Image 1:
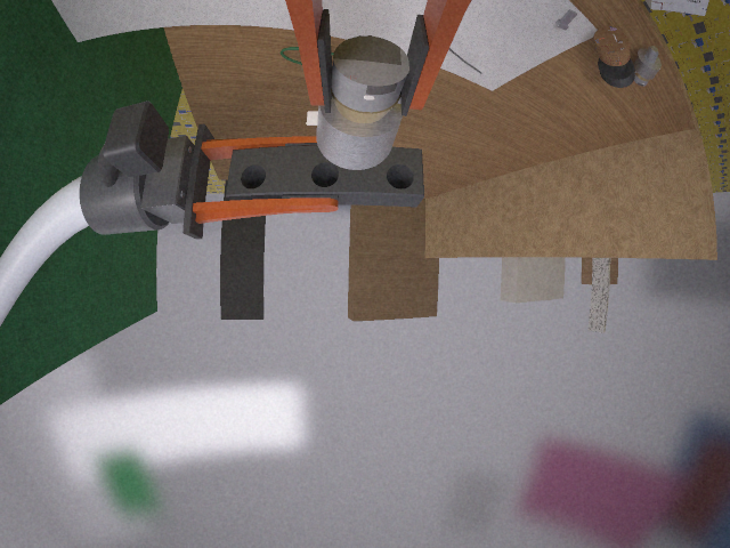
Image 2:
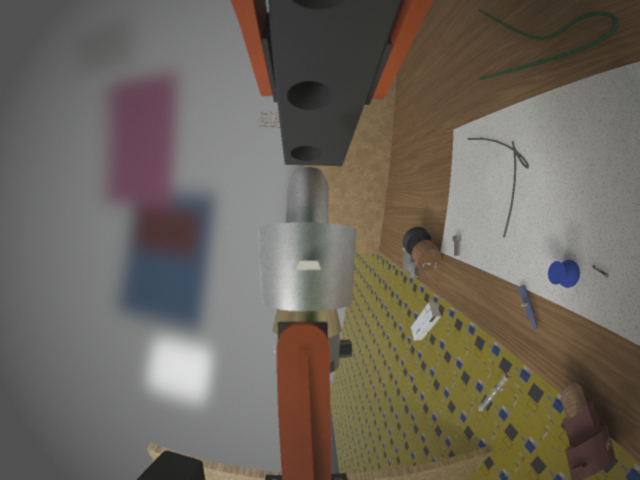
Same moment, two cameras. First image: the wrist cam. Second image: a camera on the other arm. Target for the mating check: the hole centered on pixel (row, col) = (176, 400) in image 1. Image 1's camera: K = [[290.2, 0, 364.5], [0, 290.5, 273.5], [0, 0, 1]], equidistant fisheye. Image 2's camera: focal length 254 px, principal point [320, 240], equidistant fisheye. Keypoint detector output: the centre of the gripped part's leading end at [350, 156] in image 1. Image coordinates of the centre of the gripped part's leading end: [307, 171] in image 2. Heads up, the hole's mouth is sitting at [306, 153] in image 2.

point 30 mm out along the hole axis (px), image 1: [408, 157]
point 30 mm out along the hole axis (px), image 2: [305, 203]
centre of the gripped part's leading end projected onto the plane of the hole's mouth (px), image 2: [308, 120]
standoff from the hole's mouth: 26.8 mm
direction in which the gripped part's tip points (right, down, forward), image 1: [-0.13, 0.06, 0.99]
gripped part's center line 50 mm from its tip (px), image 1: [361, 106]
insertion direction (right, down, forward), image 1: [-0.05, 0.07, 1.00]
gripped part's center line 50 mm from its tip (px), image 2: [306, 294]
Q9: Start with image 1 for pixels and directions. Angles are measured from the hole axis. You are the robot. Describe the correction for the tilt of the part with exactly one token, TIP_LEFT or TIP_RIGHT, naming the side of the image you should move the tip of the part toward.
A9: TIP_RIGHT
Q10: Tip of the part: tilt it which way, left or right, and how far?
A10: 5° to the right
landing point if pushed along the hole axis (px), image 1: [350, 174]
